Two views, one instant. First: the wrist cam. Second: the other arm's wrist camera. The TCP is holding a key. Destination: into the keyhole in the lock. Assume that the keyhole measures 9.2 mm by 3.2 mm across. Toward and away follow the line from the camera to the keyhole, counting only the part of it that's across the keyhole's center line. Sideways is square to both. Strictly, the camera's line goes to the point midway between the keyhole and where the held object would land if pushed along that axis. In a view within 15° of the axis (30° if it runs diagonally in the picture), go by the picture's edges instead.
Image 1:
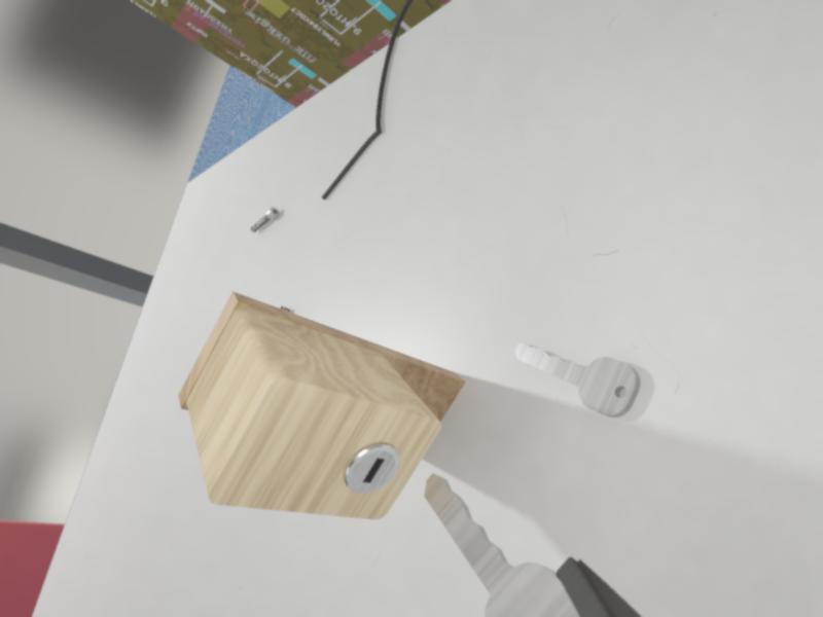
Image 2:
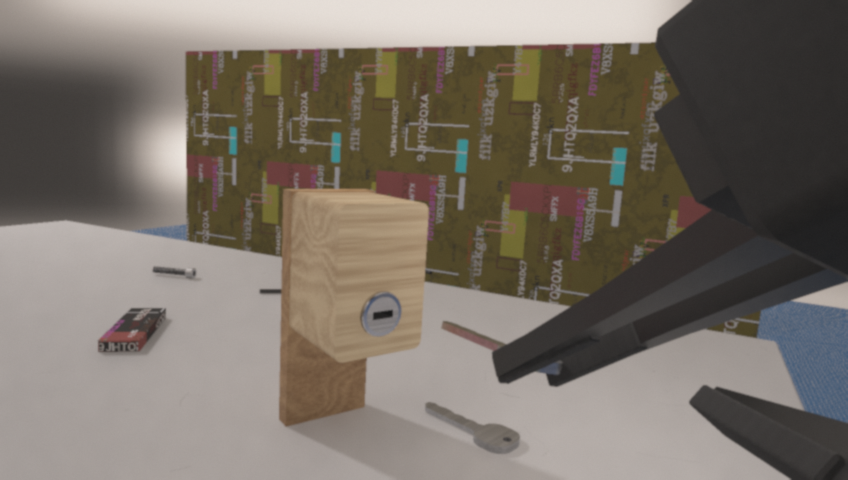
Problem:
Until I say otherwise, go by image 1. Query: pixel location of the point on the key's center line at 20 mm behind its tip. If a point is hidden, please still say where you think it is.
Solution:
(472, 534)
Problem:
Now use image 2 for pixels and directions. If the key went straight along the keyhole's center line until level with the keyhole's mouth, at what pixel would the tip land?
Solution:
(413, 309)
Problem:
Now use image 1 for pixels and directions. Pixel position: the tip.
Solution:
(432, 478)
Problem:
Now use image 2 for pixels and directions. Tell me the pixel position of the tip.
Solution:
(445, 324)
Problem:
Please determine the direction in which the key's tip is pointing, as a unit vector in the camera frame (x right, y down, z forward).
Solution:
[-0.58, -0.14, 0.80]
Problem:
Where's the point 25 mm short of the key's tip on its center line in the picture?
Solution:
(490, 343)
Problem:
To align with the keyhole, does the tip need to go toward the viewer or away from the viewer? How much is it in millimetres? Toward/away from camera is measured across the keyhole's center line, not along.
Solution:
13 mm toward
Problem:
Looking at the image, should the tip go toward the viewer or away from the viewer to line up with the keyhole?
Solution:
Toward
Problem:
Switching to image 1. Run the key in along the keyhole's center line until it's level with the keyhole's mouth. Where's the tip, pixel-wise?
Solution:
(397, 430)
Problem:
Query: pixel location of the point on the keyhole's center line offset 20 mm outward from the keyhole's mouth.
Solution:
(403, 518)
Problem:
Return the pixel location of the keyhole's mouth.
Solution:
(373, 470)
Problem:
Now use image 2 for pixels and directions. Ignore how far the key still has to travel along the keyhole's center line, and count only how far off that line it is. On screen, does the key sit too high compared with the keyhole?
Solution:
Yes
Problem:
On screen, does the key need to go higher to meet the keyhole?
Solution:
No
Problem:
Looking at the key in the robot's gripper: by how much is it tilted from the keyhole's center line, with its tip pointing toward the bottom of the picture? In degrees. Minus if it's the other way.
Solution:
1.5
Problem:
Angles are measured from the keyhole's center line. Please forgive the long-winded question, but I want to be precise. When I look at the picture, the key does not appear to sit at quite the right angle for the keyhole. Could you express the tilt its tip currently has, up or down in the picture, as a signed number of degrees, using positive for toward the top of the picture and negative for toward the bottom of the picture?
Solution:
-1.5°
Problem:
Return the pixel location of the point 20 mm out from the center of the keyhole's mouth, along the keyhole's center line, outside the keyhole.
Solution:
(411, 329)
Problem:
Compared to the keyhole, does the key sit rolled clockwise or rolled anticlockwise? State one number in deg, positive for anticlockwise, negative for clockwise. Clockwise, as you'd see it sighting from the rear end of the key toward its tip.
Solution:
-14.3
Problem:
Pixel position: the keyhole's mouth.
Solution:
(382, 314)
